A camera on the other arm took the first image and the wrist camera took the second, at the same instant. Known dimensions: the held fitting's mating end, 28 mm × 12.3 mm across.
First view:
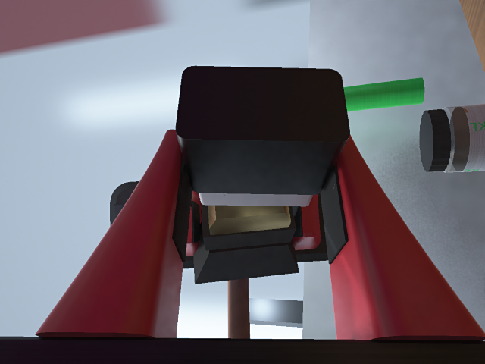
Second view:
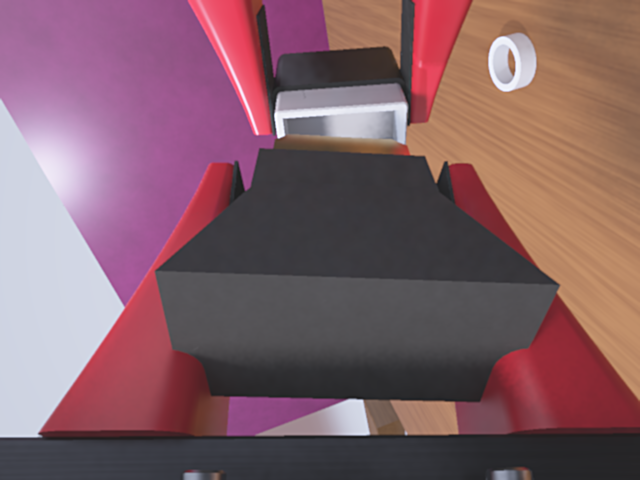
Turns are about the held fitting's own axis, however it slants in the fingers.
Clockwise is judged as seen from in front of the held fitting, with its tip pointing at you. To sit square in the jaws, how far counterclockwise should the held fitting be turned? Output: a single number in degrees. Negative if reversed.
-3
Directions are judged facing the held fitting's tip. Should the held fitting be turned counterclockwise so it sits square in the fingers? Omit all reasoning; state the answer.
No
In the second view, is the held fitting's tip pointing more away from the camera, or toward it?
Away
